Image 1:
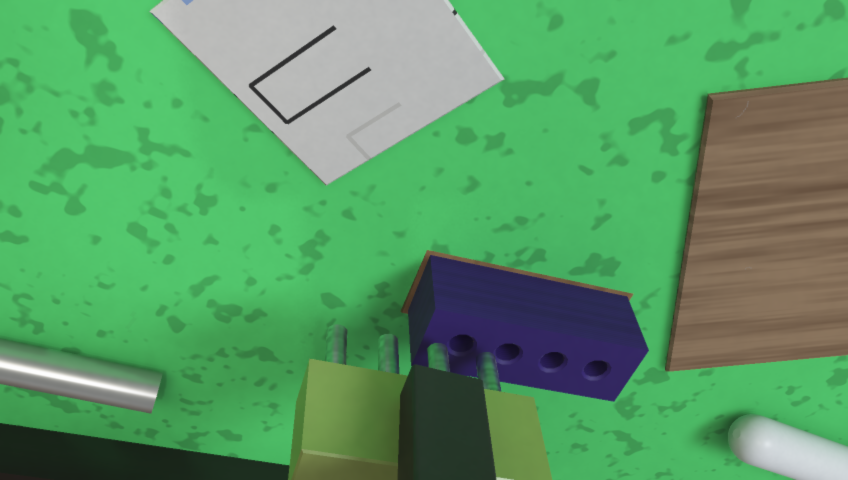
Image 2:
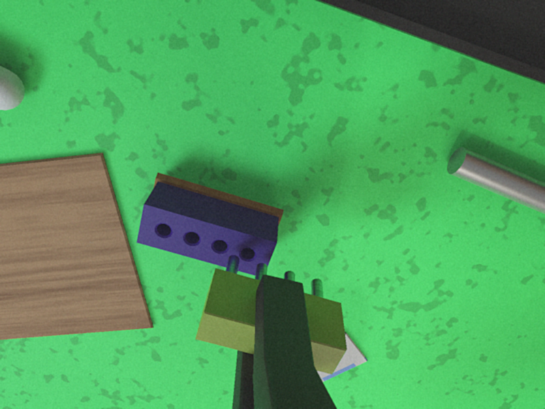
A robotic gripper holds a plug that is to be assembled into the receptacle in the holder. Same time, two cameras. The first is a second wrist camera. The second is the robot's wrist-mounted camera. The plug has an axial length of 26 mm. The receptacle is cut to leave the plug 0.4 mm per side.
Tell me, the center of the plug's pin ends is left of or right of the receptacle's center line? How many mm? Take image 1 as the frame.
Left, 18 mm

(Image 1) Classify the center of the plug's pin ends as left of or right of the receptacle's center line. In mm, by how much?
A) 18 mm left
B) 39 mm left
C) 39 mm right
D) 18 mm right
A

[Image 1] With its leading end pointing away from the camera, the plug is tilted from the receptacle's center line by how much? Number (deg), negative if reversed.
0

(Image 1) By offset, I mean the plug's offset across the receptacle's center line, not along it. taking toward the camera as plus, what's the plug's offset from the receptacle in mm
+10 mm

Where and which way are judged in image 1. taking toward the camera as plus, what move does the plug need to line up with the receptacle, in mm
-10 mm

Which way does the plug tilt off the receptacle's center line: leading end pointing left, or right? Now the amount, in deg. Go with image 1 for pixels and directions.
0°

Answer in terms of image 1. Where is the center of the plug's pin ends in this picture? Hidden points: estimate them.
x=412, y=345

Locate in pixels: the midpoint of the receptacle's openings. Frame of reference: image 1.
x=530, y=358

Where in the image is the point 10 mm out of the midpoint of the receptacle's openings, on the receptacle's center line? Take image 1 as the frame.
x=541, y=405

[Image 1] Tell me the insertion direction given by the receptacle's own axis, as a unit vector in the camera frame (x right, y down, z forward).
[-0.05, -0.61, 0.79]

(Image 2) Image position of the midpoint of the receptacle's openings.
x=206, y=242

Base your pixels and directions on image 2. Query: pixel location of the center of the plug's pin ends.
x=275, y=271

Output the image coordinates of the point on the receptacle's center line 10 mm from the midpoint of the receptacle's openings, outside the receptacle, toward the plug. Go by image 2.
x=199, y=265

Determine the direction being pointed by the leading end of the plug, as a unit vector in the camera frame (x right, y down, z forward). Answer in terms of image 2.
[0.06, -0.50, 0.86]

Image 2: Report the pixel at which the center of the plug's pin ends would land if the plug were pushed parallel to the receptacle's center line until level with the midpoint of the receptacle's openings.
x=276, y=264

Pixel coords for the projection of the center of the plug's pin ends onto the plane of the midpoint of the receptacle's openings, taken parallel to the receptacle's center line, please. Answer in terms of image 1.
x=412, y=332

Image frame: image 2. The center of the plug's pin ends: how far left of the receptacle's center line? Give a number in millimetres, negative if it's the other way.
-20

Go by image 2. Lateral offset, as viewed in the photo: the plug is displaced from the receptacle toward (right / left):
Right
